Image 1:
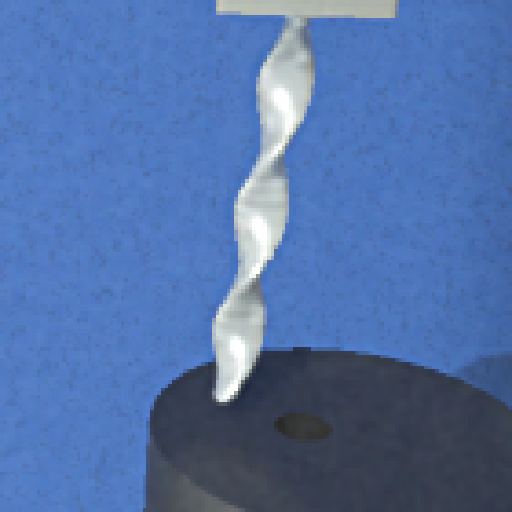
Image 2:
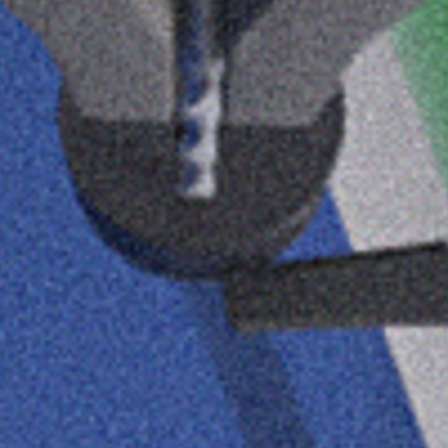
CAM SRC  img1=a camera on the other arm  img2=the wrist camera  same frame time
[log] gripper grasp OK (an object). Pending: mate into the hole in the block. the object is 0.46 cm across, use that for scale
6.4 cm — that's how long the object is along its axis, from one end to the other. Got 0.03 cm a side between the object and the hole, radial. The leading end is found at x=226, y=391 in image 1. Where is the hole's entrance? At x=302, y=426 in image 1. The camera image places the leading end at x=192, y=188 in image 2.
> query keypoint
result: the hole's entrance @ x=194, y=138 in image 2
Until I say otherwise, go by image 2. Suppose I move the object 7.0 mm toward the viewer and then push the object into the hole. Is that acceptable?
No. That move goes the wrong way. Tilt the object's rear end 6 degrees toward the viewer, pivoting on its leading end. Move the object 7.0 mm away from the viewer. Then slide it straight in.
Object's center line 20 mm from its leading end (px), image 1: x=265, y=185
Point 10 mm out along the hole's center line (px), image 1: x=312, y=326
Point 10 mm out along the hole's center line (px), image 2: x=195, y=112
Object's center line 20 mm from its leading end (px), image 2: x=195, y=120
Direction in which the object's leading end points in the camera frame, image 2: [0.02, 0.31, 0.95]
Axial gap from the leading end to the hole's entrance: 3.1 mm
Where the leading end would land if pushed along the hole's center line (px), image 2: x=192, y=195
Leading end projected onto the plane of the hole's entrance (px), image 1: x=224, y=421

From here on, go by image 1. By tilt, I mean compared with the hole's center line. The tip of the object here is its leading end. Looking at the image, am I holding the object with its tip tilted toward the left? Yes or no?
Yes

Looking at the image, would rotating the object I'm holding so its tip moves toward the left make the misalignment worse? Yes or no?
Yes
